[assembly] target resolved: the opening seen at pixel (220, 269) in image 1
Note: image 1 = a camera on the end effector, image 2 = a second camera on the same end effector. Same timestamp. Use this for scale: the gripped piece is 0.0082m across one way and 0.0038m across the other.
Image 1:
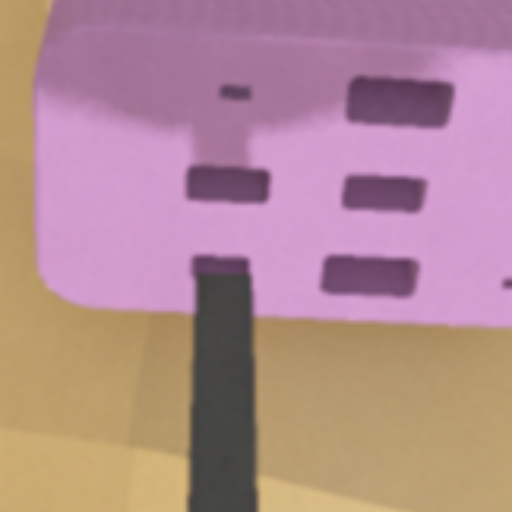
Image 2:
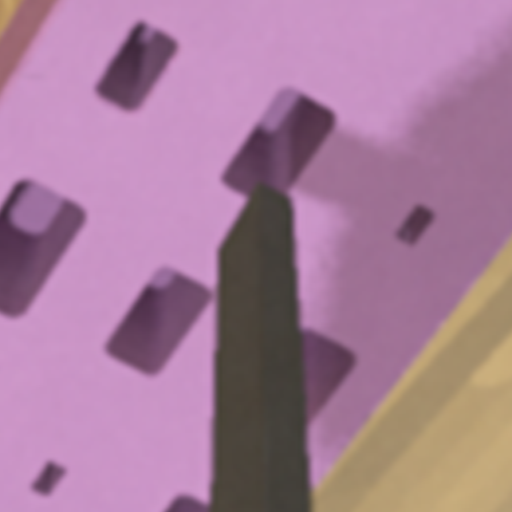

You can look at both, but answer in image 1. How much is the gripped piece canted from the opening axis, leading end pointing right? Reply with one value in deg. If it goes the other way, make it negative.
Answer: 0.0
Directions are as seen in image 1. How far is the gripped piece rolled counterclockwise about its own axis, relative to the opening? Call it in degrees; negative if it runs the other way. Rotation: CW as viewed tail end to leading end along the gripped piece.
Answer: +3.7
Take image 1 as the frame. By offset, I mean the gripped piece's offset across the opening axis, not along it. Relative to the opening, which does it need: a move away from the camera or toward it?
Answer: away
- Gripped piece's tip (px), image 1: (224, 284)
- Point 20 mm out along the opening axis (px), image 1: (219, 356)
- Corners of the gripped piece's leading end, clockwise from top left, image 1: (194, 273), (253, 273), (252, 294), (195, 294)
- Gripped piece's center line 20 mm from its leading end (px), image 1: (223, 385)
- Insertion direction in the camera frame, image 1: [-0.04, -0.55, 0.84]
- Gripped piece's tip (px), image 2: (255, 225)
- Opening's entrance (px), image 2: (136, 69)
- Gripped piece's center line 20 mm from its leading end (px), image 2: (256, 348)
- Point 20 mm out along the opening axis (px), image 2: (122, 158)
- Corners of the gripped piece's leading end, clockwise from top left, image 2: (257, 180), (295, 198), (252, 269), (214, 251)
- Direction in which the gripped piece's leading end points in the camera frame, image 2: [0.00, -0.40, 0.92]
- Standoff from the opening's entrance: 19.6 mm
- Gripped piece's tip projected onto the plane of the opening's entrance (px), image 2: (253, 131)
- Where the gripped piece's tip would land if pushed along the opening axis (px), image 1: (224, 201)
